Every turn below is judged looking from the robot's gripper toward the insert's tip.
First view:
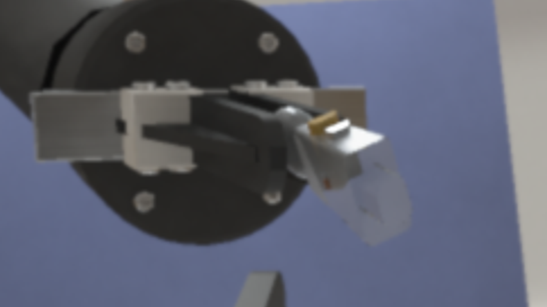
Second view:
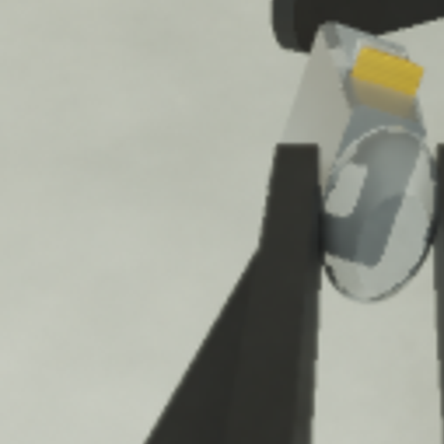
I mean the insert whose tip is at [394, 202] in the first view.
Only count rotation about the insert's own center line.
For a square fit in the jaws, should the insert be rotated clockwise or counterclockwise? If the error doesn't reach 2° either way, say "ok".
Counterclockwise
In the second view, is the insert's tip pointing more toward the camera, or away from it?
Away
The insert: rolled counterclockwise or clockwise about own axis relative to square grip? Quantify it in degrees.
Clockwise, 19.4°
